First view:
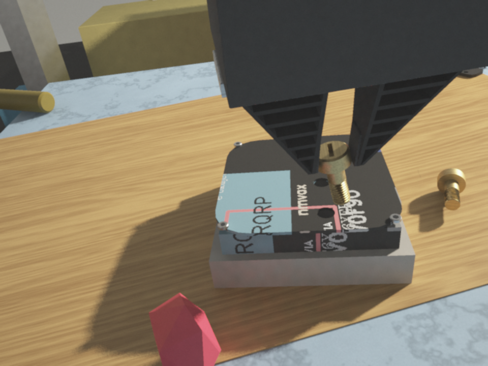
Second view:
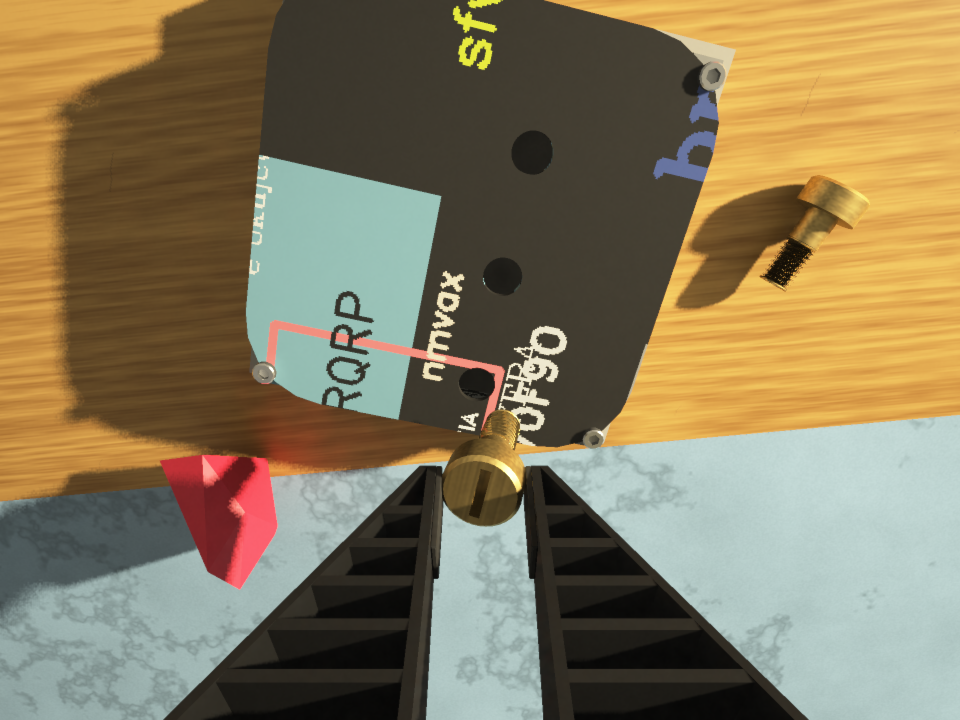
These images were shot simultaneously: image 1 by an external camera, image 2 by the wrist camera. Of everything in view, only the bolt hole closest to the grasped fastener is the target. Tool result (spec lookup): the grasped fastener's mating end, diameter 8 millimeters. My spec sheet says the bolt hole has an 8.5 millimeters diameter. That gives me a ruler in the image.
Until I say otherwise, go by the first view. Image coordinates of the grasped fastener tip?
x=341, y=199
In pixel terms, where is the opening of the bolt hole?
x=325, y=212
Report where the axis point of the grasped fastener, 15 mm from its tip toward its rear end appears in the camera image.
x=335, y=173
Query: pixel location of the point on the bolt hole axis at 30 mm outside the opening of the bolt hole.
x=325, y=157
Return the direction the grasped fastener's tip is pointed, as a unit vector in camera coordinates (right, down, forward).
[0.30, 0.78, 0.54]
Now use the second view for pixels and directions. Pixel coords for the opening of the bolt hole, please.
x=476, y=384
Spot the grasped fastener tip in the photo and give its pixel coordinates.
x=503, y=424
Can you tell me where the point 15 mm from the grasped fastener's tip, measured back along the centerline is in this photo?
x=491, y=459
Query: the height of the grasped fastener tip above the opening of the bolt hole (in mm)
9.8
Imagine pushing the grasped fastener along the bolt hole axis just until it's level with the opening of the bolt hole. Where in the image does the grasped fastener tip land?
x=501, y=405
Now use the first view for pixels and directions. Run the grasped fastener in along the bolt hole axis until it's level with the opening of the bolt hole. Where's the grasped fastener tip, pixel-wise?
x=341, y=217
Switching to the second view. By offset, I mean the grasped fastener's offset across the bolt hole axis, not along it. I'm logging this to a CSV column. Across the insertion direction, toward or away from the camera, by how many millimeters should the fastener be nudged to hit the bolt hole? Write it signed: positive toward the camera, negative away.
5.5
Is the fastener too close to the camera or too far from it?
Too far
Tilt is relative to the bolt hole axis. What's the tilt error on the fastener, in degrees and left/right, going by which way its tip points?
11° right
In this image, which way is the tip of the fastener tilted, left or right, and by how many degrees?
Right, 11 degrees
